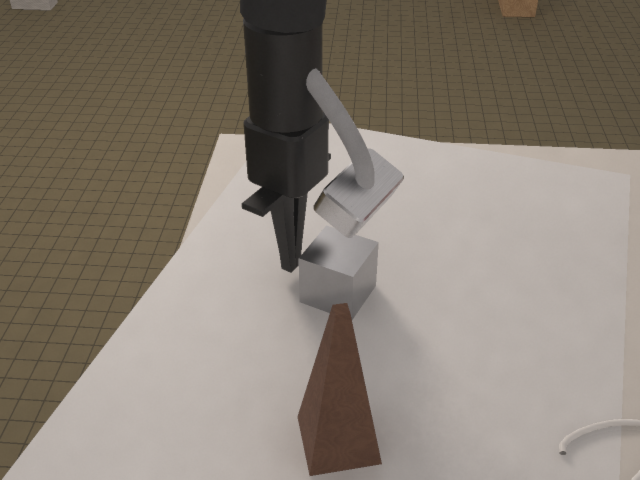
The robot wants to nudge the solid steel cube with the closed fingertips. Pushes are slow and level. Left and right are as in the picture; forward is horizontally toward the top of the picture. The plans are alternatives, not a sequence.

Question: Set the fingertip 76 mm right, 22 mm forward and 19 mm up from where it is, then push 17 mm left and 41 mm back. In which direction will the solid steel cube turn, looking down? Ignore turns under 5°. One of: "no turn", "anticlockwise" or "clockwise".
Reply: clockwise

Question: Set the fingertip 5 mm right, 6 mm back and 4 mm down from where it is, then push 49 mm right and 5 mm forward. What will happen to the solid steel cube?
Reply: It slides, and turns clockwise by about 40° (seen from above).

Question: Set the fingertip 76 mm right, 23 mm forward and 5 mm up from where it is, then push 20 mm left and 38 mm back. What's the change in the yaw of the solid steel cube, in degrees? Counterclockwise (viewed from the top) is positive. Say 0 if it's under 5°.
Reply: -10

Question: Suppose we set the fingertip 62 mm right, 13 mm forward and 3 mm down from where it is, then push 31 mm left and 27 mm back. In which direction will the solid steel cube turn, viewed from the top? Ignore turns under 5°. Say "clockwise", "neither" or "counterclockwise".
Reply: counterclockwise

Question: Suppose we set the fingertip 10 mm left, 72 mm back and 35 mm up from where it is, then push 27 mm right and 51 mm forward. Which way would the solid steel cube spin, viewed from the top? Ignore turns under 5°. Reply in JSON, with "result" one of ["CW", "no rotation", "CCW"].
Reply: {"result": "CW"}

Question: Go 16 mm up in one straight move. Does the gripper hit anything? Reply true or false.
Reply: false

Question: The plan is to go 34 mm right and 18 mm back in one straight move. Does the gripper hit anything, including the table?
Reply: Yes

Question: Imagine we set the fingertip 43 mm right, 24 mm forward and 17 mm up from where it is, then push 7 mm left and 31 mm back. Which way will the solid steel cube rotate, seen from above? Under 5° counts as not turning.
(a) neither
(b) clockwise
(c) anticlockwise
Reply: c

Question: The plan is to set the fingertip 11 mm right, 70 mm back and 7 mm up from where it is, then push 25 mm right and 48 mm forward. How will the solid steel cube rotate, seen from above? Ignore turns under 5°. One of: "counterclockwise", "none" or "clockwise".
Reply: clockwise
